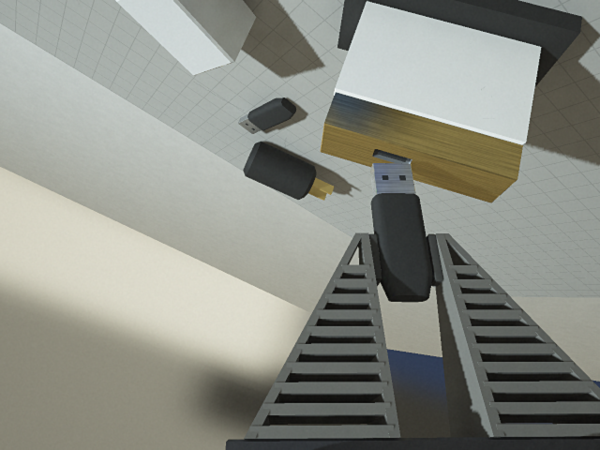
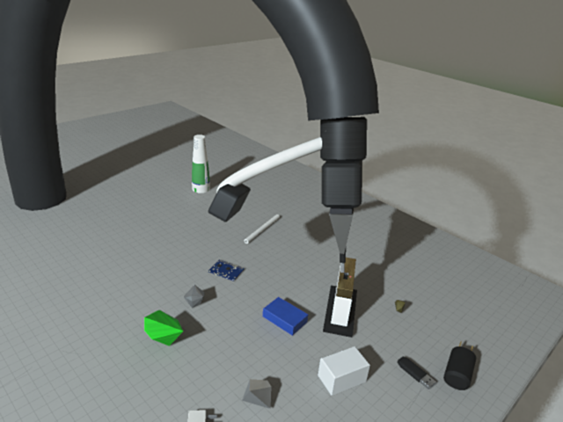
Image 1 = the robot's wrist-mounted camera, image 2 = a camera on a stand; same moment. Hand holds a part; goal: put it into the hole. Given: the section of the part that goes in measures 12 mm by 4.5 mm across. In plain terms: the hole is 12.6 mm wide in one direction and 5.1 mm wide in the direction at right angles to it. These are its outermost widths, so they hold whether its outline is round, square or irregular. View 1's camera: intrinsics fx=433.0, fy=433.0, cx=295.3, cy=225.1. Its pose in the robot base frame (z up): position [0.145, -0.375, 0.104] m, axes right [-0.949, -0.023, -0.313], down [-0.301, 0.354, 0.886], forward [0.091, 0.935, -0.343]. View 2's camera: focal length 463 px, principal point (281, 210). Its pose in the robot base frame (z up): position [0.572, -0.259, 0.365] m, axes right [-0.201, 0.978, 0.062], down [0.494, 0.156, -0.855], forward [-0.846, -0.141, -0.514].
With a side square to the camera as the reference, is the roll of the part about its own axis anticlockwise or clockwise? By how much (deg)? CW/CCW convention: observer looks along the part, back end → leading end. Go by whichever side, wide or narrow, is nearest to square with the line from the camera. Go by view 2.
Hard to tell from this view: probably between 30° clockwise and 7° anticlockwise. A closer look or another angle would help.
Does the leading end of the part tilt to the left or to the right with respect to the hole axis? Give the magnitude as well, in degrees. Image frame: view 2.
9° right
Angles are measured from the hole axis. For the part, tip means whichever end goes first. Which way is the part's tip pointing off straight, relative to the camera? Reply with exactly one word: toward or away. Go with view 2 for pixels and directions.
toward
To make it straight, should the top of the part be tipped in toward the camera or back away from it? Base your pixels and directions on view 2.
It should be tipped 18 degrees in toward the camera.
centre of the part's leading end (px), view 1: (390, 167)
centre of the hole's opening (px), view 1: (391, 157)
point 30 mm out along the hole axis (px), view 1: (368, 239)
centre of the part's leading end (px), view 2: (342, 271)
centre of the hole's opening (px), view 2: (345, 276)
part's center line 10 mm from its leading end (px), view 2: (342, 262)
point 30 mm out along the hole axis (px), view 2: (349, 255)
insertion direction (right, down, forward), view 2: [-0.06, 0.86, 0.51]
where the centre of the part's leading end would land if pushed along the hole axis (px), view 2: (341, 275)
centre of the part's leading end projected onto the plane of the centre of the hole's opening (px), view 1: (394, 150)
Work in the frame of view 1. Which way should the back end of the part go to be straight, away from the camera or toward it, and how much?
Away from the camera, 7 degrees.
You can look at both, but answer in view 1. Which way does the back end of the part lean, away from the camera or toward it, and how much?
Toward the camera, 7 degrees.
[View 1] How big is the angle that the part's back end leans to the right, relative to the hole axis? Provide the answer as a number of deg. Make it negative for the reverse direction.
19
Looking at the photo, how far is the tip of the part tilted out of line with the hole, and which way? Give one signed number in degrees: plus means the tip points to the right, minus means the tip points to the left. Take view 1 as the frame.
-19°
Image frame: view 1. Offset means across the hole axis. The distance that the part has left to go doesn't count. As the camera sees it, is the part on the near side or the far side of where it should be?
the near side
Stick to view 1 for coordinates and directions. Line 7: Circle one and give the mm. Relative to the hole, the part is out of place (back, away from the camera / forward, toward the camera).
Forward, toward the camera, 4.6 mm
